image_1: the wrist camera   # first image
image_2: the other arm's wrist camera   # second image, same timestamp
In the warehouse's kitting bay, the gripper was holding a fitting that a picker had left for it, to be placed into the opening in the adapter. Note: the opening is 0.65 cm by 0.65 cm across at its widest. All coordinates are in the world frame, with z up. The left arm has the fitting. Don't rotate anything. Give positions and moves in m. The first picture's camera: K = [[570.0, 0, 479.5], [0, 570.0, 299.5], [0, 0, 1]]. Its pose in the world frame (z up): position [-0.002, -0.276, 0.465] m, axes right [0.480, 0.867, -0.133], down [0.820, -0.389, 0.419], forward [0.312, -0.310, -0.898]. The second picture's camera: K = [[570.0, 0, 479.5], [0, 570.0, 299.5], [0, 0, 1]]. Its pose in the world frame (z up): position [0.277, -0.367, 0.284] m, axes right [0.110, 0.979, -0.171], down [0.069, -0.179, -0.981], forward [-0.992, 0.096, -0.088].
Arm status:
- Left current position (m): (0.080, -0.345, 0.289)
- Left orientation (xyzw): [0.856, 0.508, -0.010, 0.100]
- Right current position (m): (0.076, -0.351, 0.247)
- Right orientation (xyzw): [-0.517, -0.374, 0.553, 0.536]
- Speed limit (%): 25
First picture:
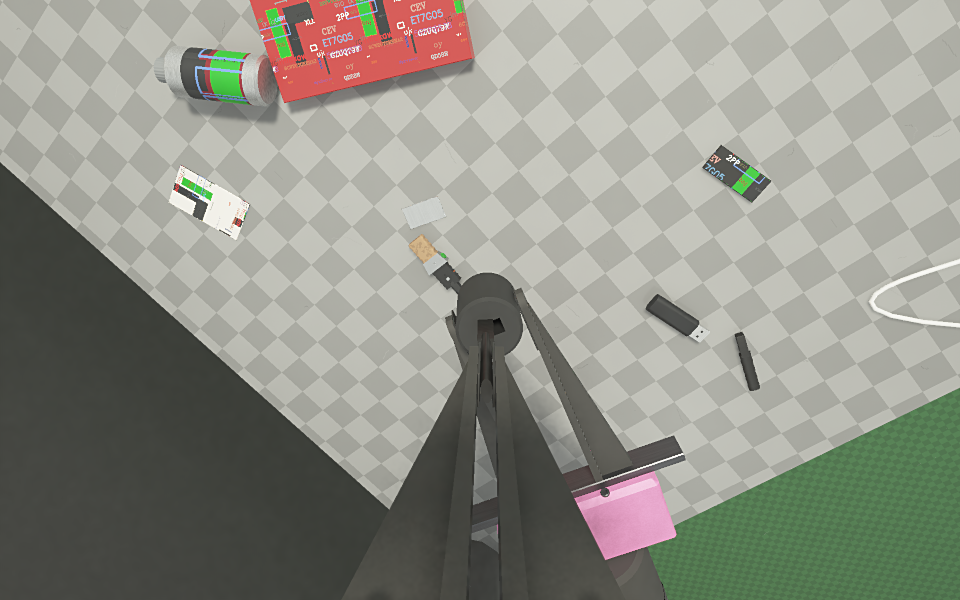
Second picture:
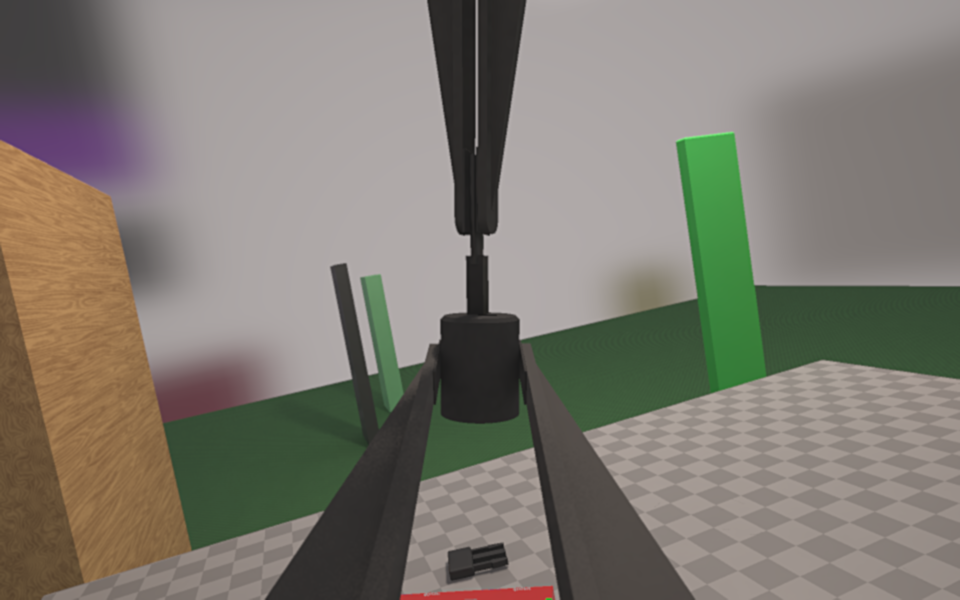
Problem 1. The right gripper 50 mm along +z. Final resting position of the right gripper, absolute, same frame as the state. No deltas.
(0.076, -0.351, 0.297)
